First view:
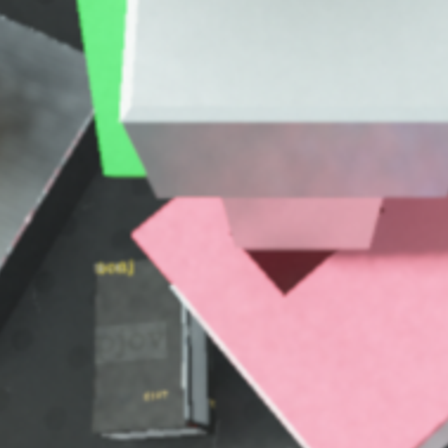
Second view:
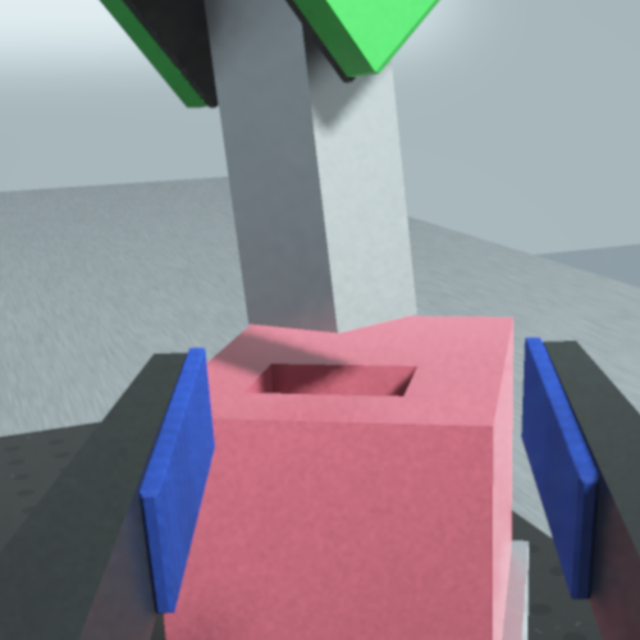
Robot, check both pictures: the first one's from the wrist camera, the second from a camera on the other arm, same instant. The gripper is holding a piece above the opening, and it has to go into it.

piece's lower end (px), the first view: (301, 207)
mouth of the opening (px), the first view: (305, 221)
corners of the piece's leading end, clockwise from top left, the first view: (236, 167), (366, 166), (368, 248), (234, 248)
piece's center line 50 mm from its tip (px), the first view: (301, 72)
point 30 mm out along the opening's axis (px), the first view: (284, 164)
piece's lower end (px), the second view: (330, 319)
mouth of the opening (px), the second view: (333, 379)
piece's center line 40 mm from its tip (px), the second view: (296, 36)
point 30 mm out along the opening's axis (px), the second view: (325, 175)
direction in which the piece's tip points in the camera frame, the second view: [0.11, 0.97, 0.22]
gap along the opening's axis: 9.1 mm
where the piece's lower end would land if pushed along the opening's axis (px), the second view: (333, 378)
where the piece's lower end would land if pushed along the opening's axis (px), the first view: (307, 222)
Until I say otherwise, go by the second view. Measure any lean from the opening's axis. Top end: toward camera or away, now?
away
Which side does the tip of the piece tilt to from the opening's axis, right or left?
right
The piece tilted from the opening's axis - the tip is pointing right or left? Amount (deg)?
right, 4°
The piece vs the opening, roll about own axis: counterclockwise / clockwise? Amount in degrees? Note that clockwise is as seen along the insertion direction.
clockwise, 40°
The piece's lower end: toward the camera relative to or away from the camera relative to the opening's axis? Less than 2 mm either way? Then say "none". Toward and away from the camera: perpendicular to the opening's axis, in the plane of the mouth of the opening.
none
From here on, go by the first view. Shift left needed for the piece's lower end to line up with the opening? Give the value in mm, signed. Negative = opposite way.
0.2
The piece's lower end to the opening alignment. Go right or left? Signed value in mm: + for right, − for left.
-0.2
